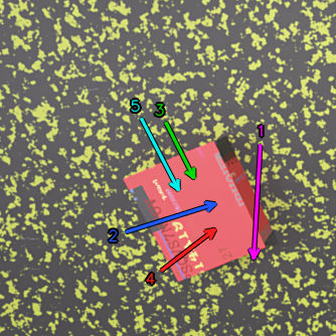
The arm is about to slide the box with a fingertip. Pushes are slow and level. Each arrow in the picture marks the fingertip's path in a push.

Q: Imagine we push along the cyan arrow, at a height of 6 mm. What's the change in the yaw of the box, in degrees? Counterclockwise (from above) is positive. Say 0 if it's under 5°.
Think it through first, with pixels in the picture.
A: The push goes from (141, 119) to (178, 189).
In the picture, it goes mostly down.
The center of mass is at (203, 207).
The push's line passes left of the center of mass.
Pushing down, left of the center of mass, turns it counterclockwise.
Answer: 6
